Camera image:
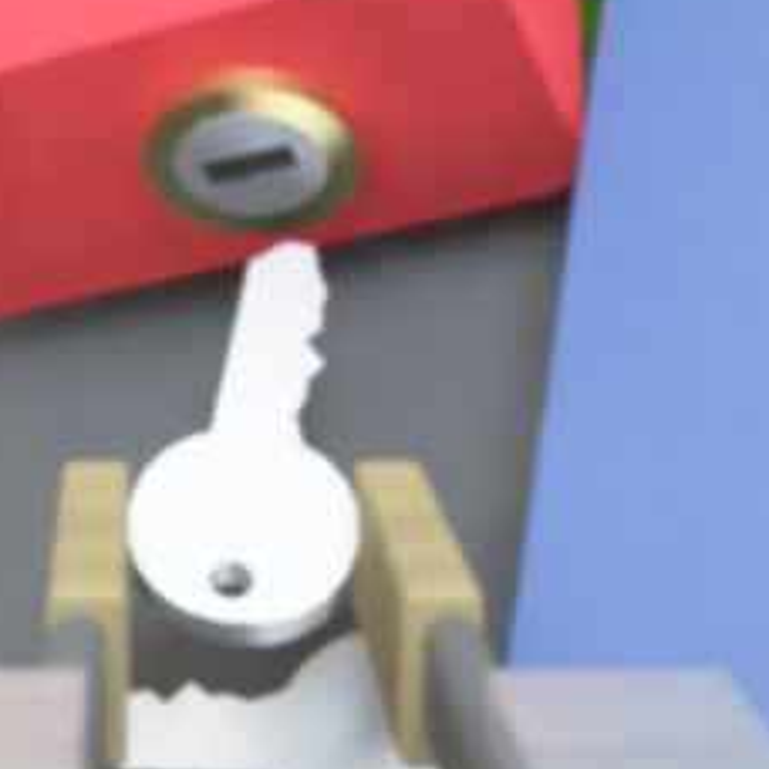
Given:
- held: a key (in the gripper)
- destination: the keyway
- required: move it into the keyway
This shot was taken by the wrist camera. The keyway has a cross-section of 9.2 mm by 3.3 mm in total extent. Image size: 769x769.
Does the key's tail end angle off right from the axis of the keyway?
no

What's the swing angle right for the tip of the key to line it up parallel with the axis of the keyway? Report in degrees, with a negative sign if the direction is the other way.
-6

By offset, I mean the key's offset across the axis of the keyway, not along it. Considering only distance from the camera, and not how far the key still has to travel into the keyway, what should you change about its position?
Move it closer to the camera

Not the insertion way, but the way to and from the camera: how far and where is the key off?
5.5 mm too far from the camera

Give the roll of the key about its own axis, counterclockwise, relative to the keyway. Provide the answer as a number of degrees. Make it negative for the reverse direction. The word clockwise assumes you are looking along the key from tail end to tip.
-26

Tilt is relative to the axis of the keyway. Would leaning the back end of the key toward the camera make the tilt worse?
Yes

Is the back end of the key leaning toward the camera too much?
Yes

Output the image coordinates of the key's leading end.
(299, 254)

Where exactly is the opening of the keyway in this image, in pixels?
(250, 164)

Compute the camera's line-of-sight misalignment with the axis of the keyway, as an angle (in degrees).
49

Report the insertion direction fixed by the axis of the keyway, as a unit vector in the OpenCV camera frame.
[0.10, -0.77, 0.63]

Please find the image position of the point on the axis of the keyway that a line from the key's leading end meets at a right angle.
(246, 213)

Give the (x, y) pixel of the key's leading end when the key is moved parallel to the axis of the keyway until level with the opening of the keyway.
(302, 206)

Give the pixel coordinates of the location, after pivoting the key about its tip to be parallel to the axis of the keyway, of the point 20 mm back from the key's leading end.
(288, 431)

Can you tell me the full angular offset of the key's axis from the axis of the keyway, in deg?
7
